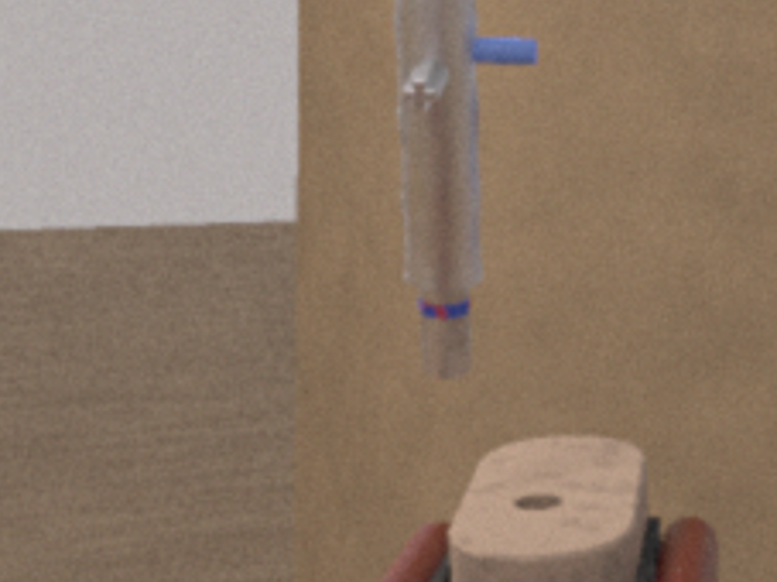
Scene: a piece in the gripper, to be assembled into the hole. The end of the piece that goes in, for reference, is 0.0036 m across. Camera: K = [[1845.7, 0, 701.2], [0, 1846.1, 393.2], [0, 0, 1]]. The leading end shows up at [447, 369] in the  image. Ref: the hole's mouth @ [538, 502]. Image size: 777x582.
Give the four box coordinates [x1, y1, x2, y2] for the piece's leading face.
[422, 359, 471, 379]
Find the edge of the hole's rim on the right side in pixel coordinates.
[563, 500]
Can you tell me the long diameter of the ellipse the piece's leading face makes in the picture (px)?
49 px
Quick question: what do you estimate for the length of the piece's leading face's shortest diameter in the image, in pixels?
21 px
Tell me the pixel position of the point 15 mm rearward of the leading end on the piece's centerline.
[440, 175]
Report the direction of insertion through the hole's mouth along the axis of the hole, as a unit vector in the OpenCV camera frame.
[0.03, 0.97, 0.26]
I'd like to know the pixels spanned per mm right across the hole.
13.1
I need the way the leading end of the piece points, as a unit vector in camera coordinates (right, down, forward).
[-0.03, 0.90, 0.44]
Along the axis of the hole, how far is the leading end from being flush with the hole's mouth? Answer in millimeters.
11.4 mm
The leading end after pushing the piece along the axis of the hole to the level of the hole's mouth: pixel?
[456, 516]
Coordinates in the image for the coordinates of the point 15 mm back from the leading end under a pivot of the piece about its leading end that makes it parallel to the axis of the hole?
[434, 165]
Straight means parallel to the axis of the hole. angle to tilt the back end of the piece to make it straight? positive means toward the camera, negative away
-11.5°
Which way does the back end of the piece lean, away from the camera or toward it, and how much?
Toward the camera, 11.5 degrees.
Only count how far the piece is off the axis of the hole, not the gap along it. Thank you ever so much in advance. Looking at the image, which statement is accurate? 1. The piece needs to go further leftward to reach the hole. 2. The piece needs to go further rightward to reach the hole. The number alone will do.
2
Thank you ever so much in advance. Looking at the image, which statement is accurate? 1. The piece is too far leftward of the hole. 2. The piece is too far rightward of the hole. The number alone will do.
1
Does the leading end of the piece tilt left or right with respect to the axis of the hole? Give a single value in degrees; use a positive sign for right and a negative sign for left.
-1.9
